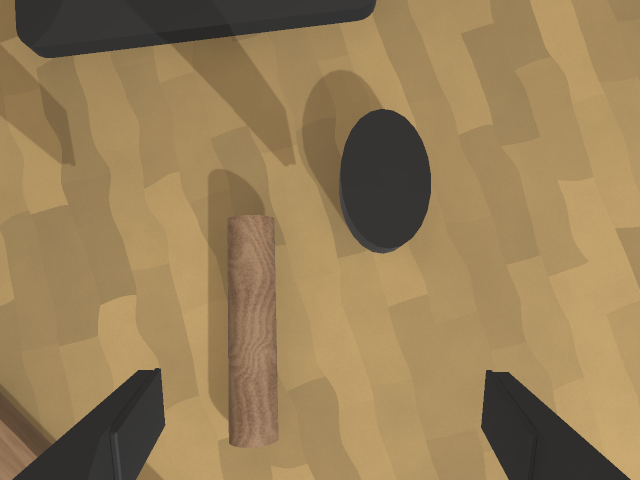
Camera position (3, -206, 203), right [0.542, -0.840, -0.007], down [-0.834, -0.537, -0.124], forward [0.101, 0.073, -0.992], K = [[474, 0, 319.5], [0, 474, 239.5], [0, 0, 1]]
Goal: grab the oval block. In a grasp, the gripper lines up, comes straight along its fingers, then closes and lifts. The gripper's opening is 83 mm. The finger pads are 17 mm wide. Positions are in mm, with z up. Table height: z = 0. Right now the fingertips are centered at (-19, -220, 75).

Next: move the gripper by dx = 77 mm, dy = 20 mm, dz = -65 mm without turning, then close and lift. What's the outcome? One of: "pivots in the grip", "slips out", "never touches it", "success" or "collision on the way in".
success

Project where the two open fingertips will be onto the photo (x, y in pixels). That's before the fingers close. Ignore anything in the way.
(282, 177) and (482, 177)
